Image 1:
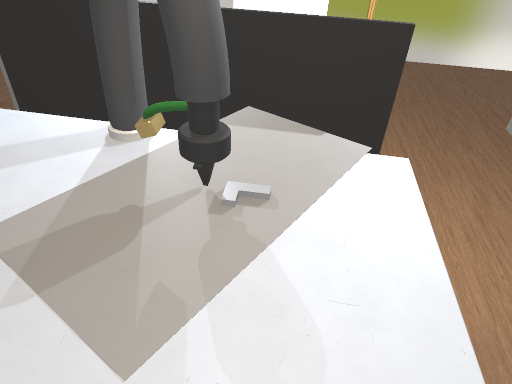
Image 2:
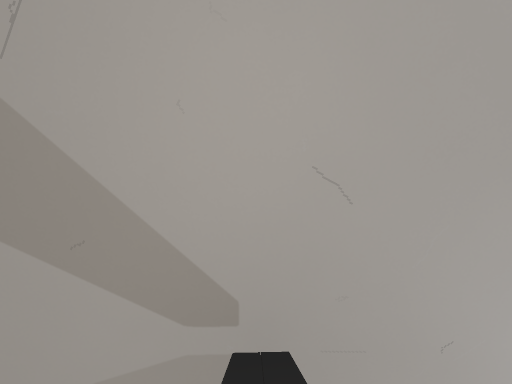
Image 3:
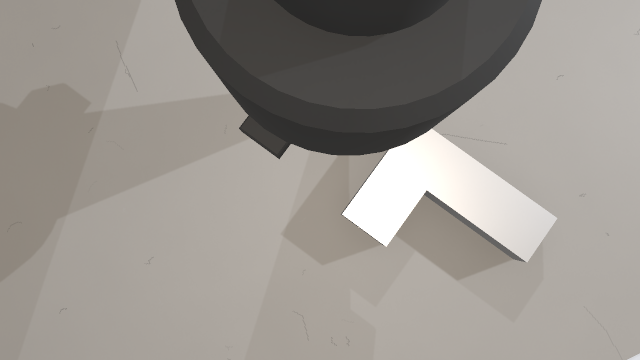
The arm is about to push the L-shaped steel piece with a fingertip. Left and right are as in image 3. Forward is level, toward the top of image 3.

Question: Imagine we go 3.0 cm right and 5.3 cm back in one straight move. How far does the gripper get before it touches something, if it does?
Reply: About 3.3 cm
